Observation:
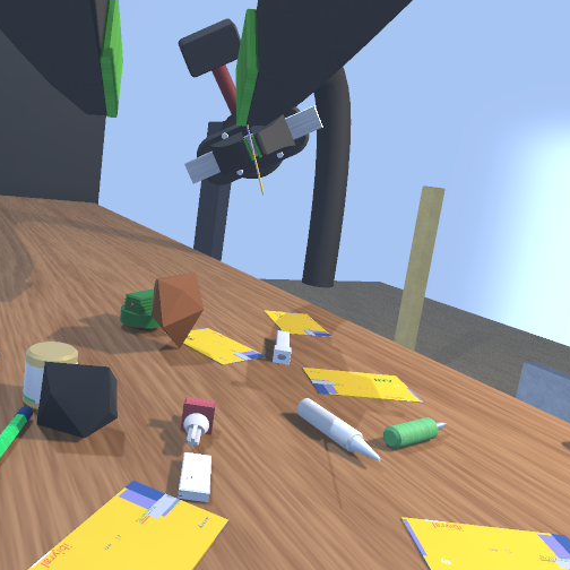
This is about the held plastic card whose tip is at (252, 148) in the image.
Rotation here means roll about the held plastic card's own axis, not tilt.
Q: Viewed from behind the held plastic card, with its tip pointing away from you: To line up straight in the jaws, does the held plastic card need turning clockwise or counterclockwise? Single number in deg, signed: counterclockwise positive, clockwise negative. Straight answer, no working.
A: -9
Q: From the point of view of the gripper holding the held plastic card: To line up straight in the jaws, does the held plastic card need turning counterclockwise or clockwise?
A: clockwise
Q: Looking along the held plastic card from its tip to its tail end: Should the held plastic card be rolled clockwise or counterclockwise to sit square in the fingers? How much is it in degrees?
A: counterclockwise, 9°
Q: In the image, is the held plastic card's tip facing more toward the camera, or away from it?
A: toward
